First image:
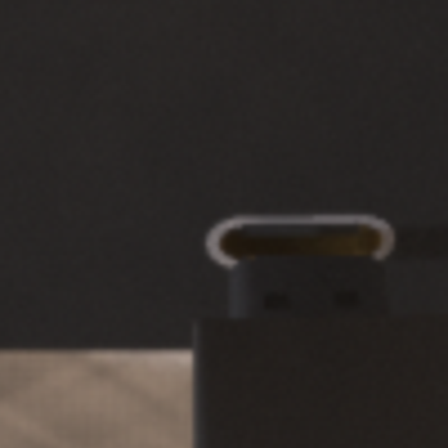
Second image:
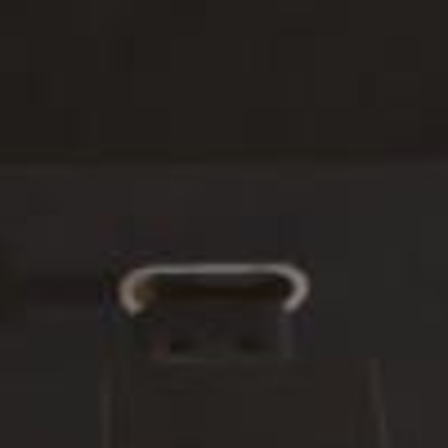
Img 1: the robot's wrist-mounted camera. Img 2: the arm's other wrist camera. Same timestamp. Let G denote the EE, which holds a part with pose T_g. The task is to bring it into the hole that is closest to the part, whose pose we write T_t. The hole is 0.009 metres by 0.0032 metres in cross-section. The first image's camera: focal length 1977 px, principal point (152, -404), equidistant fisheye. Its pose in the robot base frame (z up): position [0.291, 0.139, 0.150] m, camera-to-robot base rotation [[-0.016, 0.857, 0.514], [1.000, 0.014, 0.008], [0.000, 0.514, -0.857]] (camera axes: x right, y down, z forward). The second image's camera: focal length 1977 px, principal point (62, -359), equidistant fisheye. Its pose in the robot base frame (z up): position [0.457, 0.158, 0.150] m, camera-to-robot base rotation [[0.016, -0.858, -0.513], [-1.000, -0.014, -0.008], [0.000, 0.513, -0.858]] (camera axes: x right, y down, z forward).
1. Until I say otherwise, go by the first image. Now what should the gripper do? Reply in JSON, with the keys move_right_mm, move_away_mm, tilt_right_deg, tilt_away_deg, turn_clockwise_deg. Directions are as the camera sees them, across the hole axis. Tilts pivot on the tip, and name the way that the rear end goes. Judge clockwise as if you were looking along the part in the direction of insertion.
{"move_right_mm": -0.2, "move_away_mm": -0.2, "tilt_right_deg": 0, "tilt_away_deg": 0, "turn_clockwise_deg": 0}
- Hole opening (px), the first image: (300, 241)
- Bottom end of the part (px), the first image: (307, 266)
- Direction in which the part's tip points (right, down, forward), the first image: [0.00, -0.52, 0.86]
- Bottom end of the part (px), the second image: (211, 312)
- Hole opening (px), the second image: (213, 290)
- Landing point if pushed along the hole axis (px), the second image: (209, 289)
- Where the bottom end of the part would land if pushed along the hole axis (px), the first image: (305, 243)
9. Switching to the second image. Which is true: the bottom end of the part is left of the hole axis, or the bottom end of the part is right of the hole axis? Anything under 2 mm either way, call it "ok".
ok
